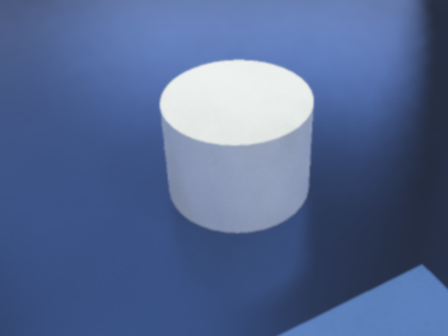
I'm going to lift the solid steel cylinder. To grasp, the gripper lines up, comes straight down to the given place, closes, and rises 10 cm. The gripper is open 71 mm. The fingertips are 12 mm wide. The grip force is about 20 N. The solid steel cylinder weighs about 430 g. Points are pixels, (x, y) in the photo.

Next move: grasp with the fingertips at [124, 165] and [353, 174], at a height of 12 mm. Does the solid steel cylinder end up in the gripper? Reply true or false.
true
